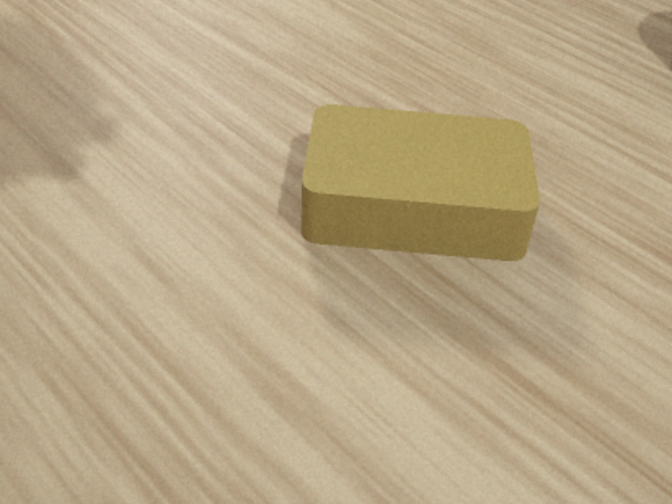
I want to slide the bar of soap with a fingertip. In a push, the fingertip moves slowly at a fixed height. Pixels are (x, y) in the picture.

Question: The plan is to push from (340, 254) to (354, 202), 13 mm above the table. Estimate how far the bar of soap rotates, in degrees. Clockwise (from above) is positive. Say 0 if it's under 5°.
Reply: 8
